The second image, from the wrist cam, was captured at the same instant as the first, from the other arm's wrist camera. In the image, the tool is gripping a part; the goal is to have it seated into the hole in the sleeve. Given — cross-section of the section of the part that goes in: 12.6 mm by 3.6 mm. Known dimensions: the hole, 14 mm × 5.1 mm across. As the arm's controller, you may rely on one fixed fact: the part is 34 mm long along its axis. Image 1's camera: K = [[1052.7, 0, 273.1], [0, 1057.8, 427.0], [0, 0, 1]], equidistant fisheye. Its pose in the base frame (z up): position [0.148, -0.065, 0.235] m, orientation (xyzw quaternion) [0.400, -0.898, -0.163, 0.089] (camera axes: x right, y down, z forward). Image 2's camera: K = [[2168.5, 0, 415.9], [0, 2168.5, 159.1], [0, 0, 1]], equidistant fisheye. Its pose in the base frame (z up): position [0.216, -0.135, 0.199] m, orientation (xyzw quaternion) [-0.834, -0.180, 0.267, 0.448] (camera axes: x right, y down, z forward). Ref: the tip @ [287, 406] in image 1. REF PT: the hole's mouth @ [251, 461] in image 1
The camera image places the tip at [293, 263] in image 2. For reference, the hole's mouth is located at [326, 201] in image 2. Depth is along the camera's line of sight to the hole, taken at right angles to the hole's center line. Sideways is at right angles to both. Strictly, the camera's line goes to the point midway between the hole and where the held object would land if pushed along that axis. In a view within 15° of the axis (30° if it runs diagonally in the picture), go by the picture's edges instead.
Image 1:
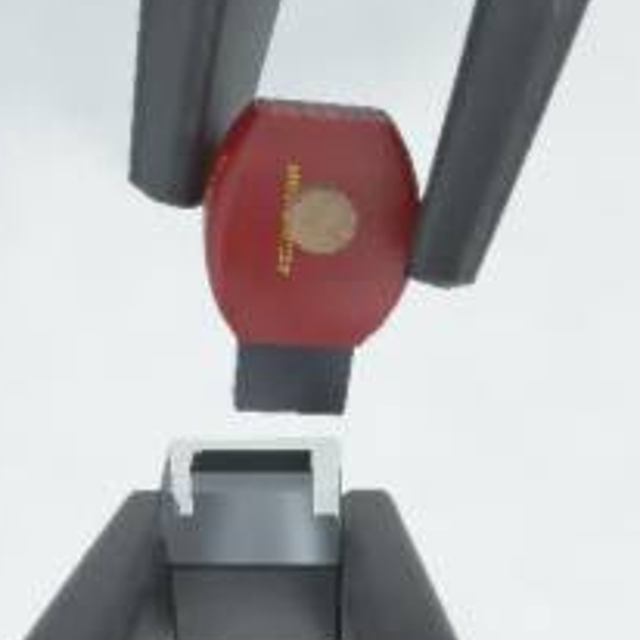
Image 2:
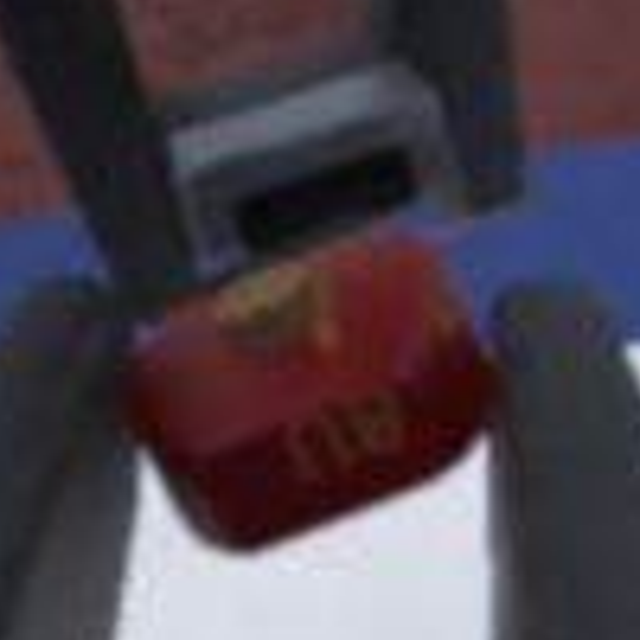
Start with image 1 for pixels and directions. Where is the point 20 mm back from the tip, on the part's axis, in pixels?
[307, 238]
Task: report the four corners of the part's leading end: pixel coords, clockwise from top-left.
[233, 397], [337, 401], [341, 416], [235, 411]
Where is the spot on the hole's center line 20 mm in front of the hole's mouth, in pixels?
[245, 298]
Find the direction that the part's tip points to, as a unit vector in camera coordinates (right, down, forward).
[-0.10, 0.87, 0.49]
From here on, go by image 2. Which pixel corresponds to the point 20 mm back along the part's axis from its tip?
[308, 373]
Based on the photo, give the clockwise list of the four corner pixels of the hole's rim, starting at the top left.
[228, 200], [405, 141], [423, 202], [247, 261]
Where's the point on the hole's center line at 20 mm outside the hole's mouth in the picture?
[381, 287]
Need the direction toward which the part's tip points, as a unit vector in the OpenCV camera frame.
[-0.10, -0.31, 0.95]
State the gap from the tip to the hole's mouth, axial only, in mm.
6.2
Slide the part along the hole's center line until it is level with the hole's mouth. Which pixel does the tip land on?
[279, 237]
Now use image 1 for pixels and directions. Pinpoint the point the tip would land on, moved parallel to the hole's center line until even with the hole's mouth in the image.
[288, 454]
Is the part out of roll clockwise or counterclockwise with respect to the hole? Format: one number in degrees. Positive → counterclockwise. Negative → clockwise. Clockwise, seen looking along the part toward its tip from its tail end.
7
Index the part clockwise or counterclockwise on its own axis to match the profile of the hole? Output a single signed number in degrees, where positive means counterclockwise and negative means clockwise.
-7
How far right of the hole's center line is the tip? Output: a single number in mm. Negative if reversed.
4.3
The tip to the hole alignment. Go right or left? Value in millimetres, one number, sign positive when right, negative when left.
-4.3
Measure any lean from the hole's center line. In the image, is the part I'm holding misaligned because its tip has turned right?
No
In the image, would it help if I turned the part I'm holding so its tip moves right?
Yes
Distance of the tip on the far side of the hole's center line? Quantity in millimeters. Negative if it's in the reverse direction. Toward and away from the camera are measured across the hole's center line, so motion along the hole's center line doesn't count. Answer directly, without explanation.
1.3
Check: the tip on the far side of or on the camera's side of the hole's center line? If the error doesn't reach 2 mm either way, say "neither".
neither
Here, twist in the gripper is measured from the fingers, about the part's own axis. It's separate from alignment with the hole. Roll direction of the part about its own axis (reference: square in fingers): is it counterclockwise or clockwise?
Counterclockwise
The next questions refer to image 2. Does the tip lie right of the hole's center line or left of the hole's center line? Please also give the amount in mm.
4.4 mm left
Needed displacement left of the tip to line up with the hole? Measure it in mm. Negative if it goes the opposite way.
-4.4
